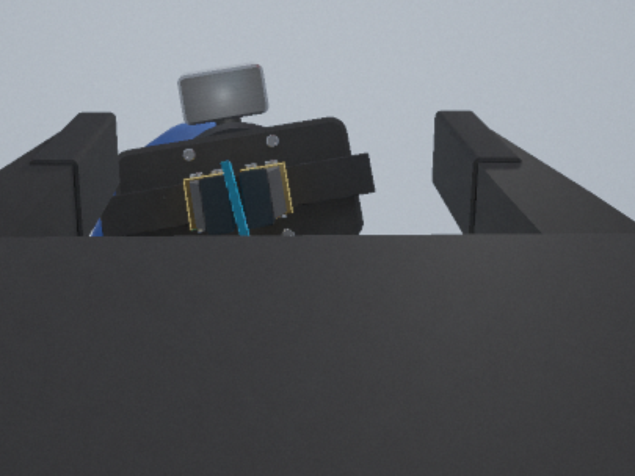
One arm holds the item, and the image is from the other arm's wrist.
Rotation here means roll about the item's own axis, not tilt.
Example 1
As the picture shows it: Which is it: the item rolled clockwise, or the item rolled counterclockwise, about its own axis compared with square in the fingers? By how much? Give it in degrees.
counterclockwise, 6°
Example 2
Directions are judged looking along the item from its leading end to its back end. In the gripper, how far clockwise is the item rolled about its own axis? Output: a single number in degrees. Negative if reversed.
-6
